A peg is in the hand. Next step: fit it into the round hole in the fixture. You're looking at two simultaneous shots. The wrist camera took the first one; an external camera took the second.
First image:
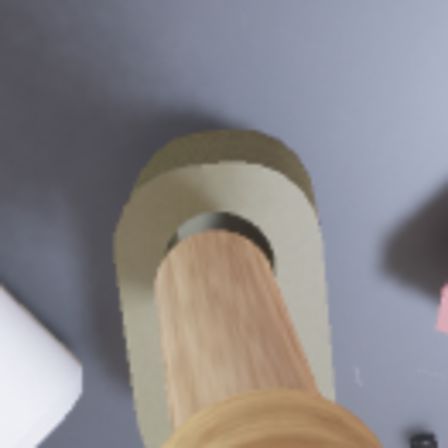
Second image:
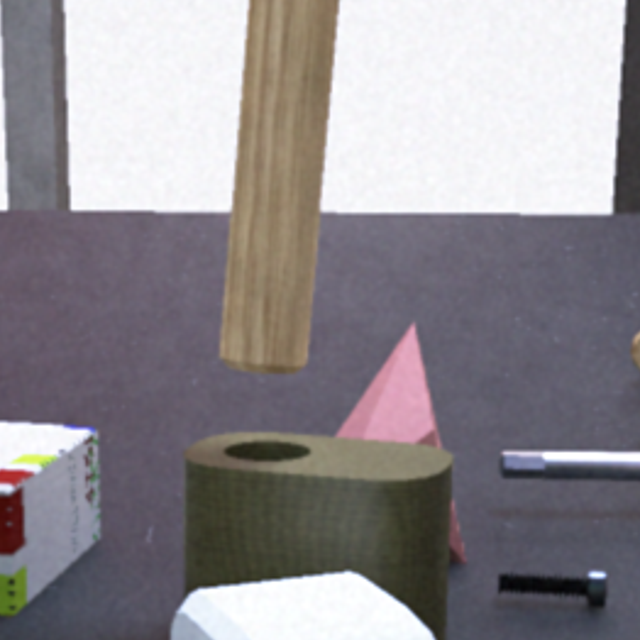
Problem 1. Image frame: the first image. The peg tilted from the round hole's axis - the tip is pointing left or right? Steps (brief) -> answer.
Tip at [214, 286]
50 mm back along its center line: [247, 418]
If it were straight, that would be at [198, 398]
The difference has a component of 48.4 px right
At about 9.55 px/mm, that's 48.4 / 9.55 = 5.1 mm
Its rear end leans asin(5.1 / 50) = 6° that way, so its tip points left
=> Left
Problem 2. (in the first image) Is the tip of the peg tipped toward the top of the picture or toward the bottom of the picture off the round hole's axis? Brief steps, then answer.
Tip at [214, 286]
50 mm back along its center line: [247, 418]
If it were straight, that would be at [198, 398]
The difference has a component of 21.4 px toward the bottom of the picture
At about 9.13 px/mm, that's 21.4 / 9.13 = 2.3 mm
Its rear end leans asin(2.3 / 50) = 3° that way, so its tip points toward the top of the picture
=> Up
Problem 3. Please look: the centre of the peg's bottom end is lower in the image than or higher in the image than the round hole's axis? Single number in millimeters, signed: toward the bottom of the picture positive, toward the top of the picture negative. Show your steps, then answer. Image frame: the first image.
Tip at [214, 286], round hole at [219, 268]
Gap along the axis ≈ 15.4 mm
Pushed straight in, it lands at [217, 261]
Its miss has a component of 6.7 px toward the top of the picture
Scale that way ≈ 6.83 px/mm
Offset = 6.7 / 6.83 = 1.0 mm
=> -1.0
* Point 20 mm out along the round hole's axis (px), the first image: [215, 301]
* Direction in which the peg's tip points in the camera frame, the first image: [-0.11, -0.44, 0.89]
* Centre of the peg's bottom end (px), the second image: [262, 369]
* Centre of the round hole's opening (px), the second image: [267, 451]
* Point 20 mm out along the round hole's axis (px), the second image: [267, 344]
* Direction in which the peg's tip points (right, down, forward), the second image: [-0.09, 0.97, 0.21]
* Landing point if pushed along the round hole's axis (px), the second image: [261, 450]
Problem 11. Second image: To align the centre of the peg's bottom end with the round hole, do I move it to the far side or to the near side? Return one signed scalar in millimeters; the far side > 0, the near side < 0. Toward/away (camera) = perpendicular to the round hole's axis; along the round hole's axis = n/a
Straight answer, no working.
-0.2
